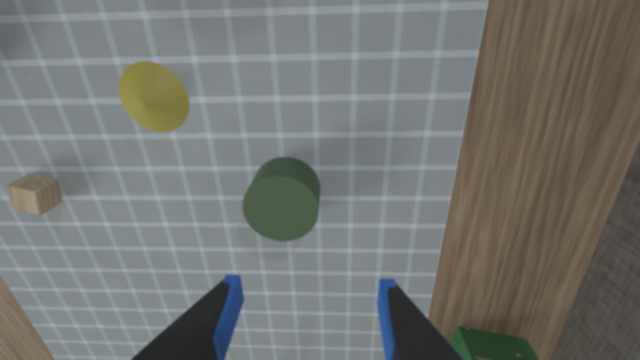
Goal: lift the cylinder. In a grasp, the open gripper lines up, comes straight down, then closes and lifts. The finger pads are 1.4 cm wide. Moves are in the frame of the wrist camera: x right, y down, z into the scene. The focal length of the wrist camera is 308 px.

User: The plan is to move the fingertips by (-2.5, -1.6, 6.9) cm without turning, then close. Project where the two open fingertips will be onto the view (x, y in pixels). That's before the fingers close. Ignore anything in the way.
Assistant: (231, 229) and (321, 230)

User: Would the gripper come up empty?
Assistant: Yes.

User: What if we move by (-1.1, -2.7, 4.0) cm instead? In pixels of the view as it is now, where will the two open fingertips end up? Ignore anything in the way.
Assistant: (241, 218) and (346, 220)

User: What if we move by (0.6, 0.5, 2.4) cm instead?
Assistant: (264, 281) and (380, 284)

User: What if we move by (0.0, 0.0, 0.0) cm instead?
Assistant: (242, 288) and (377, 291)

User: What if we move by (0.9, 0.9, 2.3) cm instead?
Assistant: (270, 288) and (386, 291)
